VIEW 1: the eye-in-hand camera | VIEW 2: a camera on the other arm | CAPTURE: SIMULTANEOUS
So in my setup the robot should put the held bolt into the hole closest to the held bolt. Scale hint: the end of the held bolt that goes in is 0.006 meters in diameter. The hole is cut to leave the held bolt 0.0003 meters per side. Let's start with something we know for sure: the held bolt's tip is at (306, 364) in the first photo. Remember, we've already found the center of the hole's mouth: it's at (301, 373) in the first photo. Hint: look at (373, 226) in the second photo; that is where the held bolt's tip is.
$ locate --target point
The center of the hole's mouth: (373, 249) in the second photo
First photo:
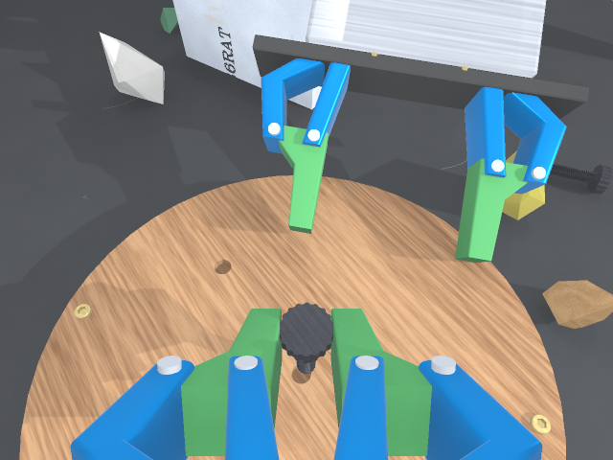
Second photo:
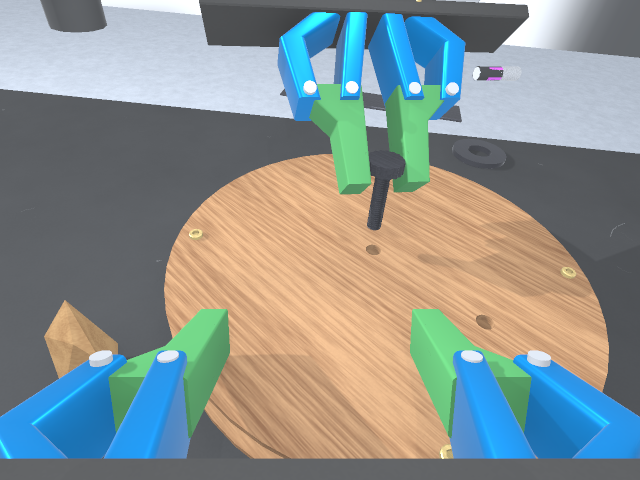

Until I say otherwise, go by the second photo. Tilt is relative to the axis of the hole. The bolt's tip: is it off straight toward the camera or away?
Toward, by 2°.

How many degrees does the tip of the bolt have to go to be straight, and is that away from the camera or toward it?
2°, away from the camera
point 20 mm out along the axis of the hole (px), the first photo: (300, 352)
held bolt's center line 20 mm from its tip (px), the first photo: (306, 343)
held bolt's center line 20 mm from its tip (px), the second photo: (381, 185)
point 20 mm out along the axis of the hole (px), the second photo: (381, 213)
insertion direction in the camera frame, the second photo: [-0.07, 0.75, 0.66]
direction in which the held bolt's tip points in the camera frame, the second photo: [-0.06, 0.77, 0.64]
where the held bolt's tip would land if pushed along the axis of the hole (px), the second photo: (369, 248)
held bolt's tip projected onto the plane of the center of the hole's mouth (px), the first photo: (306, 377)
